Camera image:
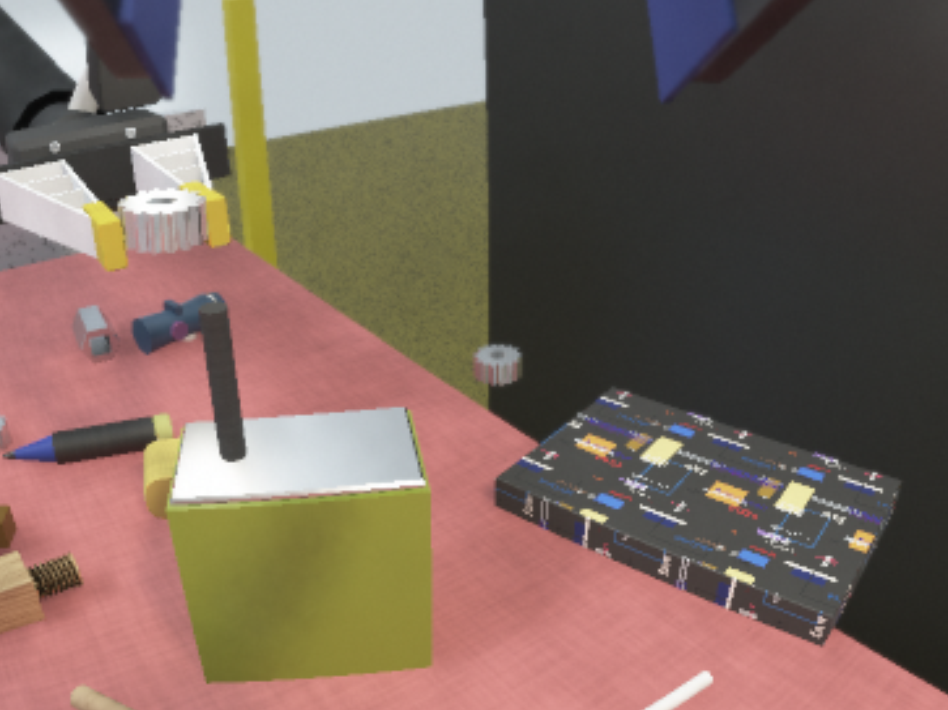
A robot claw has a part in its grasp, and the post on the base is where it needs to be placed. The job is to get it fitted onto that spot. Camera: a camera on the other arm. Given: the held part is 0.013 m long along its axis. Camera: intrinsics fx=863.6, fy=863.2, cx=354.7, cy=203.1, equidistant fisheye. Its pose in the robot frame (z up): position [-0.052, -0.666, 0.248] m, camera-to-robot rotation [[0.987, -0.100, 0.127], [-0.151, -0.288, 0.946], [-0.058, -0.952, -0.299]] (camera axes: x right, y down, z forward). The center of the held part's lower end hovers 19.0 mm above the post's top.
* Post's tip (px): (213, 307)
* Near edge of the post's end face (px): (214, 313)
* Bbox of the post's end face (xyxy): [198, 301, 227, 313]
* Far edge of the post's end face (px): (211, 302)
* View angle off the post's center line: 67°
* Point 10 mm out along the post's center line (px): (209, 277)
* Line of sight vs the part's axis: 72°
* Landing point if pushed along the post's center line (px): (172, 294)
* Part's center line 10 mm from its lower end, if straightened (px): (160, 209)

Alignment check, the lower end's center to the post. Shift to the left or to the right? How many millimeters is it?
12.3 mm right

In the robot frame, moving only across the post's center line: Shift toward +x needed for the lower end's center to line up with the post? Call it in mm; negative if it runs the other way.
13.4

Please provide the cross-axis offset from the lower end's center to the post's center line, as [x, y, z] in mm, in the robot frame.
[13.4, -14.3, 0.0]

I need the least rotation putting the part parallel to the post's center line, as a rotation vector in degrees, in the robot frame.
[1, -3, 0]

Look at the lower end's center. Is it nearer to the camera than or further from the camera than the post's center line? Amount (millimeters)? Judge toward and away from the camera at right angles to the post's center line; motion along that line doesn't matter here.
15.3 mm further

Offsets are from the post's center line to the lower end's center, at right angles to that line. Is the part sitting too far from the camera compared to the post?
Yes

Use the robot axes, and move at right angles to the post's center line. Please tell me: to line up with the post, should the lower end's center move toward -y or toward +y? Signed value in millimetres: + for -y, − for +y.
14.3
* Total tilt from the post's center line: 3°
